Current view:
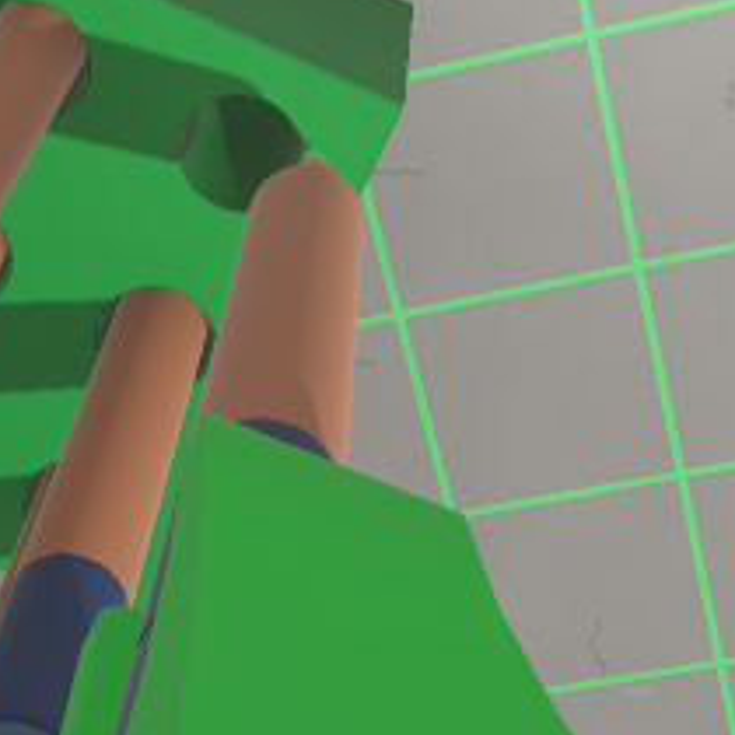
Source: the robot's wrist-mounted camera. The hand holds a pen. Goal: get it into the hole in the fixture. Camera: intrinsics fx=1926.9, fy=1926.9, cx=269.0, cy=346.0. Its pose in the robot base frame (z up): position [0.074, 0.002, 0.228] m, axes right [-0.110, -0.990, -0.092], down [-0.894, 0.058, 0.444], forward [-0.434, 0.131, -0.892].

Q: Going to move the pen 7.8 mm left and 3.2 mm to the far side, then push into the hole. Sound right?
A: Not yet. Tilt the pen's back end 5.9° to the far side, pivoting on its leading end. Then make that move, and push it straight in.
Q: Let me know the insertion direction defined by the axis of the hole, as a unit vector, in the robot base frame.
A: [0.00, 0.00, -1.00]
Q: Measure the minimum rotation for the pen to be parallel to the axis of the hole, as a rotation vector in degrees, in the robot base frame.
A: [-2, -5, 0]
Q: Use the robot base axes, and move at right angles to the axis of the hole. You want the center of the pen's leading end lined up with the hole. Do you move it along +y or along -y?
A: +y
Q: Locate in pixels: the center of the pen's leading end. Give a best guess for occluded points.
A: (316, 157)
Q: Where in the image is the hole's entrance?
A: (239, 155)
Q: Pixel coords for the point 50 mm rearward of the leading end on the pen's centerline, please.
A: (289, 322)
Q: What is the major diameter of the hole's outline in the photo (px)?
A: 124 px
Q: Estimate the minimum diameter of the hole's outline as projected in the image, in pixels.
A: 115 px
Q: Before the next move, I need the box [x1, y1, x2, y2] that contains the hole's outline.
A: [178, 96, 301, 212]
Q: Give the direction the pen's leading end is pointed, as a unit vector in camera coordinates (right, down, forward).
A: [0.07, -0.35, 0.93]
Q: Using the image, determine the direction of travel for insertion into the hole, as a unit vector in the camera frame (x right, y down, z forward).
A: [0.09, -0.44, 0.89]
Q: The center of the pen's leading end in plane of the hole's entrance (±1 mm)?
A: no
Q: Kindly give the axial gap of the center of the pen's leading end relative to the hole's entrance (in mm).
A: 3.4 mm
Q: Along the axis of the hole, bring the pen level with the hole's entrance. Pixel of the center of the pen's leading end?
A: (318, 145)
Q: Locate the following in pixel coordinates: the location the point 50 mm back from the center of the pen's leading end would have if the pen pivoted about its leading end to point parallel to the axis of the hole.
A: (272, 379)
